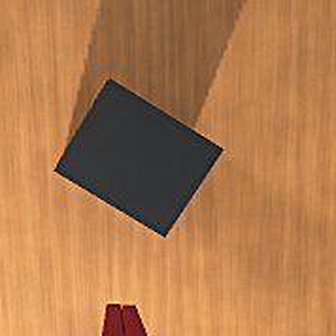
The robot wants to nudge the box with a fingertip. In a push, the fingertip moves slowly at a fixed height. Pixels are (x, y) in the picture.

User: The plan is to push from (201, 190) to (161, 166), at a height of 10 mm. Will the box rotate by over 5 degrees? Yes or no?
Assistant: No
